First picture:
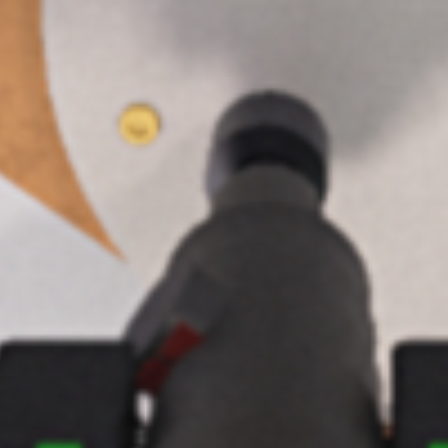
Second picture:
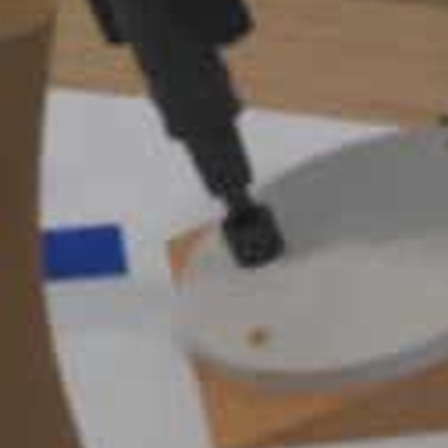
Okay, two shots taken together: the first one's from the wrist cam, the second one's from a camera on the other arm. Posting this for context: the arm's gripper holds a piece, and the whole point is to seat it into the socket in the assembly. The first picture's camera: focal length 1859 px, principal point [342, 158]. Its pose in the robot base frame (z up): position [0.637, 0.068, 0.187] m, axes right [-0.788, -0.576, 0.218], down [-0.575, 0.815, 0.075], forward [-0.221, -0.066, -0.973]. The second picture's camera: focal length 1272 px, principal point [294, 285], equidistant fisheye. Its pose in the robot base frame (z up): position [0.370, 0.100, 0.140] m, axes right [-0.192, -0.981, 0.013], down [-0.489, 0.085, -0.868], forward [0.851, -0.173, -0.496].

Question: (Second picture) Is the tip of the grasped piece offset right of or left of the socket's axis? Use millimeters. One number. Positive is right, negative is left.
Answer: 0.0
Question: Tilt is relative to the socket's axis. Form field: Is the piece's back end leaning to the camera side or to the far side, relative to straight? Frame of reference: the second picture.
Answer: The back end leans 2° to the camera side.
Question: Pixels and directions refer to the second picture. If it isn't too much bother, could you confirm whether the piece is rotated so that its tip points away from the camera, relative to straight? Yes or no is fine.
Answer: Yes
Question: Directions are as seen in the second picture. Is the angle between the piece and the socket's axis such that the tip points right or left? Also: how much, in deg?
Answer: 1° left
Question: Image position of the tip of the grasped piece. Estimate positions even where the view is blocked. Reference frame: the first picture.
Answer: [266, 183]
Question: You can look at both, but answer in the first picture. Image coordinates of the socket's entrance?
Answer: [266, 182]
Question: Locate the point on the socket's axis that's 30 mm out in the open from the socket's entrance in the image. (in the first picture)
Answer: [251, 329]
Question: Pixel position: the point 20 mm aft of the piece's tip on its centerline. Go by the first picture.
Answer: [266, 275]
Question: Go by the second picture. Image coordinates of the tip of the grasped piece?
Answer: [244, 216]
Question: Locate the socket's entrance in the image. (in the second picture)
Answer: [244, 217]
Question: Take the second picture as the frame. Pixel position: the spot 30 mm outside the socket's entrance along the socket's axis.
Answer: [190, 96]
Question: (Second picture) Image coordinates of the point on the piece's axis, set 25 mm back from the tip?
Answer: [203, 116]
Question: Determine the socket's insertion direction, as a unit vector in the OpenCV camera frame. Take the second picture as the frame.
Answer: [0.34, 0.78, 0.52]
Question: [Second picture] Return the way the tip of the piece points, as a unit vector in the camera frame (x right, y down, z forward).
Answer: [0.31, 0.78, 0.55]
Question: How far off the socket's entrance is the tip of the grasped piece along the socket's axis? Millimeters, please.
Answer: 0.2 mm
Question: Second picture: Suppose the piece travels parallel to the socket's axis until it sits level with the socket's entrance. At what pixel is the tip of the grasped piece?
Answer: [244, 217]
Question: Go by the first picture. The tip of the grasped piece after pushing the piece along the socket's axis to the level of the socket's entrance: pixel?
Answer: [266, 182]
